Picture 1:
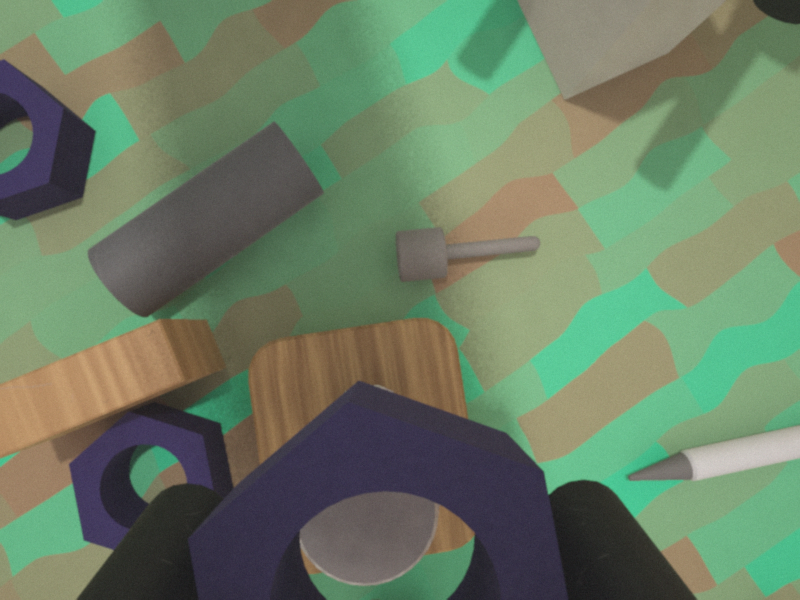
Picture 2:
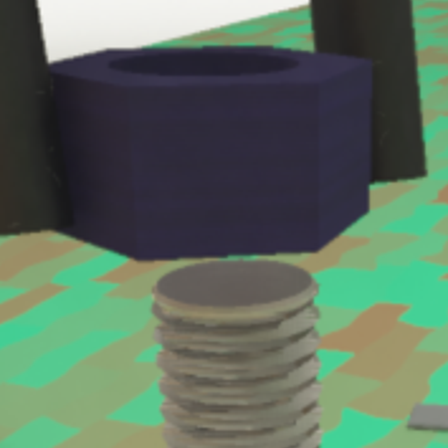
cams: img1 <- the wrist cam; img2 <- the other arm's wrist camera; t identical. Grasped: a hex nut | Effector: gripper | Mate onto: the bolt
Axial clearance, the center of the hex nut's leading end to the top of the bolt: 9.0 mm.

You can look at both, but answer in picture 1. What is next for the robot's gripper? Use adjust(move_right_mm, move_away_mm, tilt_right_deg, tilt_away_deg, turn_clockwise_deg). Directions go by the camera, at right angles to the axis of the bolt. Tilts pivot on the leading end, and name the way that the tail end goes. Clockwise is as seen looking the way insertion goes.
adjust(-3.1, -0.3, 2, -1, 0)
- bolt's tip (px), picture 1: [365, 512]
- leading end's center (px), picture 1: [387, 535]
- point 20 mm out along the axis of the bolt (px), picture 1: [364, 567]
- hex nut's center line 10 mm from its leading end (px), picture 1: [386, 565]
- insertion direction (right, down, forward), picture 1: [-0.05, 0.03, 1.00]
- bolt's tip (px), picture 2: [234, 281]
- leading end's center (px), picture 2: [210, 221]
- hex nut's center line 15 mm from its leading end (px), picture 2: [205, 106]
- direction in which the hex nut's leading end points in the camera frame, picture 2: [-0.01, 0.91, 0.42]
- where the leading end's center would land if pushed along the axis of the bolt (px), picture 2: [214, 285]
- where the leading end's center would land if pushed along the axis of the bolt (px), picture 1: [385, 513]
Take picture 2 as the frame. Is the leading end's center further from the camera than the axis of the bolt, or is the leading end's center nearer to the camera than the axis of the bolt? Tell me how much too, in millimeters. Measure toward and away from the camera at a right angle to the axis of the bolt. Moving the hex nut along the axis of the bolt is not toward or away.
nearer, 1.2 mm
